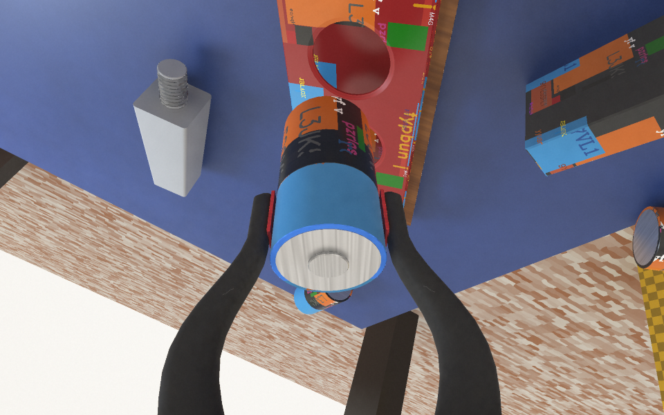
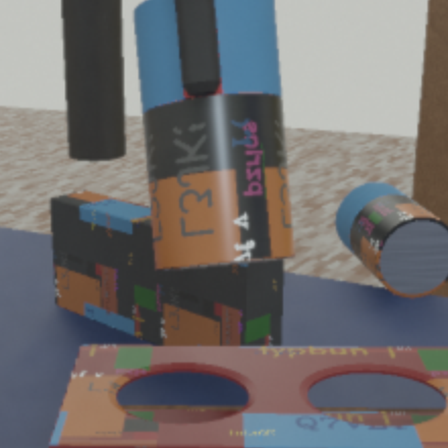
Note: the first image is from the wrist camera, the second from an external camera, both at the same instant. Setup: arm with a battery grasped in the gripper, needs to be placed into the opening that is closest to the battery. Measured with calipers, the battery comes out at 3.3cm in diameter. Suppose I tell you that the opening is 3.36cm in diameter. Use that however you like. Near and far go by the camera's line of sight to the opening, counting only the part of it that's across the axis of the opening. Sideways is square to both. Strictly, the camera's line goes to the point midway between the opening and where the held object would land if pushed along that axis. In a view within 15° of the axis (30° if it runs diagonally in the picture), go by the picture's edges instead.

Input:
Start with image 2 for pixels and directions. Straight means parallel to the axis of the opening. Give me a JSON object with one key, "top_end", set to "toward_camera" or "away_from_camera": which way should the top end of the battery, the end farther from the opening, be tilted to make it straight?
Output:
{"top_end": "toward_camera"}
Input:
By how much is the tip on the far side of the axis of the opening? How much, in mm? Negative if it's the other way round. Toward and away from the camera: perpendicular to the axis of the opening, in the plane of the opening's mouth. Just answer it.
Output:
0
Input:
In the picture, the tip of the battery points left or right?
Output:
right
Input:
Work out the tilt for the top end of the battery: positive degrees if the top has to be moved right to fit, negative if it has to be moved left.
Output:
+5°
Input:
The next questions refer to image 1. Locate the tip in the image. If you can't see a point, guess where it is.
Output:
[327, 133]
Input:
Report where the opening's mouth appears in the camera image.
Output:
[350, 62]
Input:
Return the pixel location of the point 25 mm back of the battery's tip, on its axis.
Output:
[327, 176]
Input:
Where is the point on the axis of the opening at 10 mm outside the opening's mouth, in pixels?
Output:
[343, 75]
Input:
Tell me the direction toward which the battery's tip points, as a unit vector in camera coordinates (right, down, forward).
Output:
[-0.02, -0.73, 0.68]
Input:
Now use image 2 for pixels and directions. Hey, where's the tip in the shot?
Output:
[225, 264]
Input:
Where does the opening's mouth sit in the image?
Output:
[182, 391]
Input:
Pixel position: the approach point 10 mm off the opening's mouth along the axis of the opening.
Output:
[182, 354]
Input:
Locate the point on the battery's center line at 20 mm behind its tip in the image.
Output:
[217, 180]
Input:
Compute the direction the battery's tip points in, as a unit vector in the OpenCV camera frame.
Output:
[0.09, 0.99, 0.07]
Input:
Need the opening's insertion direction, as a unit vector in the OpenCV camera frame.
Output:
[0.04, 0.92, 0.39]
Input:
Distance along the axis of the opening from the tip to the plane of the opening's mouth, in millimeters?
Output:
33 mm
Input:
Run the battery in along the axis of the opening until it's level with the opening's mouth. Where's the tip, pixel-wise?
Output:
[223, 391]
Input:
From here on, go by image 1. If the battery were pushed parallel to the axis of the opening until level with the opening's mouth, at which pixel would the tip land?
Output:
[349, 83]
